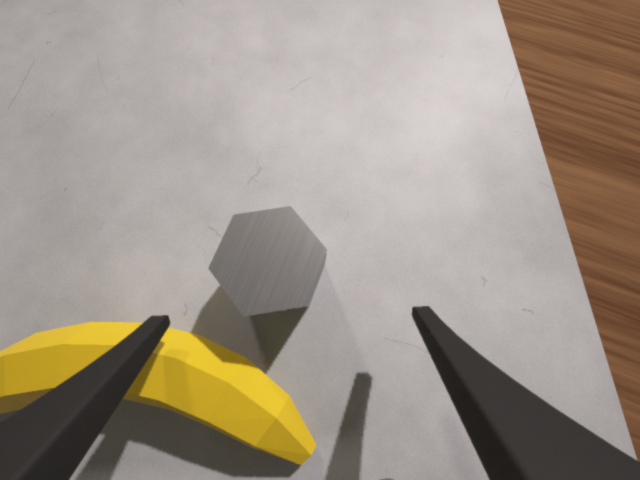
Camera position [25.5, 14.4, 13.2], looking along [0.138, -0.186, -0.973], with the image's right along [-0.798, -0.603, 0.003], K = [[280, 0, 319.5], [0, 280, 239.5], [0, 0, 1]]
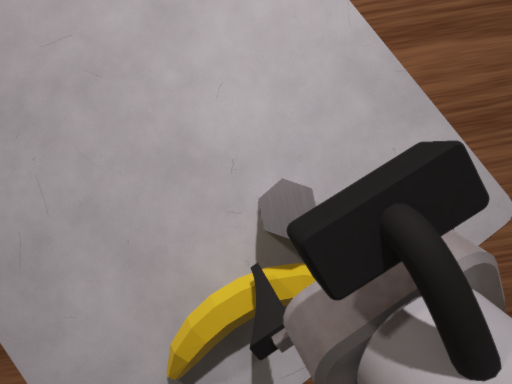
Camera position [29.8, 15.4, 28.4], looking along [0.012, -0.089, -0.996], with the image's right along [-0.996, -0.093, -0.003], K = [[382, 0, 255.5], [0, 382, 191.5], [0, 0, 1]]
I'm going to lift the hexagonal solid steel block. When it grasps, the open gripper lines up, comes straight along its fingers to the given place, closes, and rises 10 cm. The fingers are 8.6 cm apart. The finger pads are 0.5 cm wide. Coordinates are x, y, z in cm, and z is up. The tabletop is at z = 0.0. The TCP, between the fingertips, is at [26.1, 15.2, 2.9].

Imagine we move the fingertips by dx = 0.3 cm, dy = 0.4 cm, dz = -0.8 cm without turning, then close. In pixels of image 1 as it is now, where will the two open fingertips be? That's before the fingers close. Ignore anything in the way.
[166, 321] and [392, 313]

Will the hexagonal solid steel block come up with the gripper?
No.

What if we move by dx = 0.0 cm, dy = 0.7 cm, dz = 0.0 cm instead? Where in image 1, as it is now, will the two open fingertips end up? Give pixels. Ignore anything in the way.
[155, 336] and [400, 327]
